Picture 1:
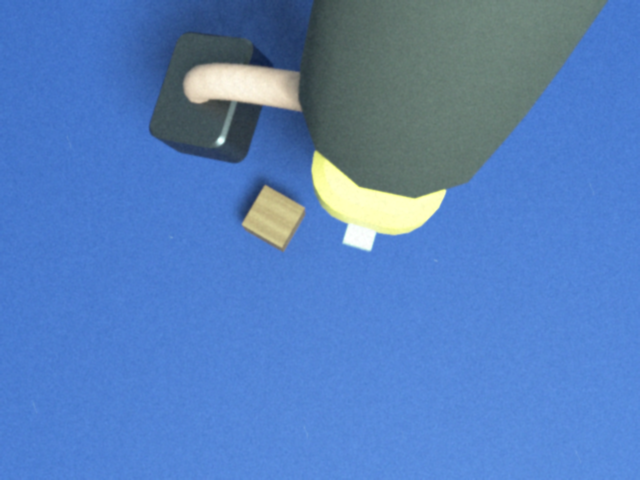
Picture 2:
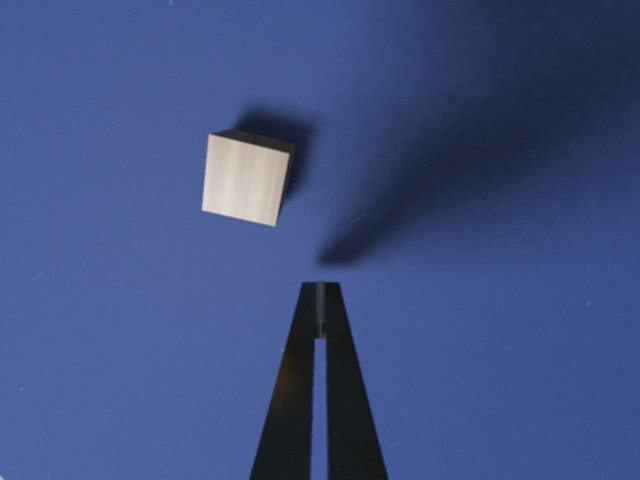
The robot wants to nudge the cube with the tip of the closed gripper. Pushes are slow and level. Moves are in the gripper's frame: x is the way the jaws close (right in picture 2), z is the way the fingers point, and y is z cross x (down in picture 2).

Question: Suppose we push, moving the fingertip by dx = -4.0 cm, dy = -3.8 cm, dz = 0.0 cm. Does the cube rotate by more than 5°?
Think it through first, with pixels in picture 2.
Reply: The push goes from (320, 287) to (216, 201).
In picture 2, it goes mostly left.
The center of mass is at (252, 175).
The push's line passes below the center of mass.
Pushing left, below the center of mass, turns it clockwise.
Answer: Yes

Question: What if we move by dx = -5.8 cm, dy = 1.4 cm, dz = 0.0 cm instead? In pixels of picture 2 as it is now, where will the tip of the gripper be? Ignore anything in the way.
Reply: (192, 312)

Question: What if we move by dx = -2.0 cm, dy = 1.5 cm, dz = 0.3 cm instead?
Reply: (277, 311)

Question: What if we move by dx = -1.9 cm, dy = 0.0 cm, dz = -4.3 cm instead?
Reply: (259, 362)
